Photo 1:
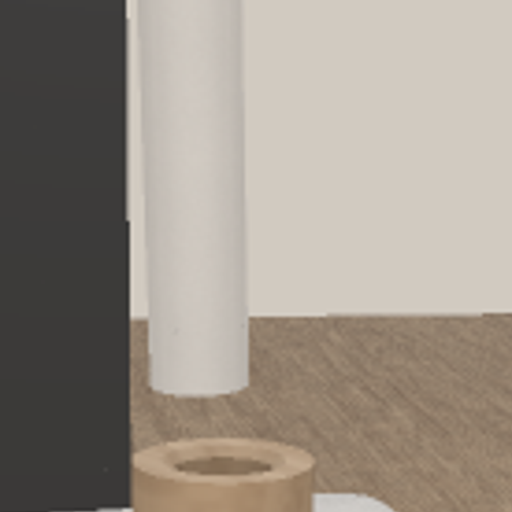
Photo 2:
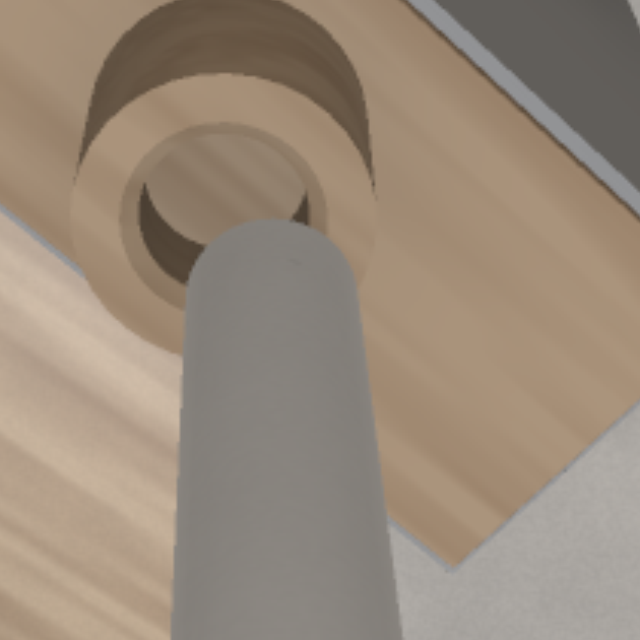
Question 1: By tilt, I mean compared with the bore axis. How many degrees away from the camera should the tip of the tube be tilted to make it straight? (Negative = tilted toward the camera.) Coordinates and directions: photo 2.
-3°
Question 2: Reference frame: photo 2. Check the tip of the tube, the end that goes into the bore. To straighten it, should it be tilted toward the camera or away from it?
Toward the camera
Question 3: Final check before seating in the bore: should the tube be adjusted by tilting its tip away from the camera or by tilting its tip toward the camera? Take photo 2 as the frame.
It should be adjusted by tilting its tip 3° toward the camera.
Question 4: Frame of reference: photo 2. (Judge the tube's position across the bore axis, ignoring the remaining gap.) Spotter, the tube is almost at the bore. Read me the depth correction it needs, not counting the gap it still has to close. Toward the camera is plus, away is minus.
+2 mm
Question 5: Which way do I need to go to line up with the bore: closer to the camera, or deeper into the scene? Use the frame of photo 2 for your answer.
Closer to the camera.
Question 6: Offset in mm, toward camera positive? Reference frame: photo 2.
-2 mm
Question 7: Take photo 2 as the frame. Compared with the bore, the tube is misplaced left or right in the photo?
Right
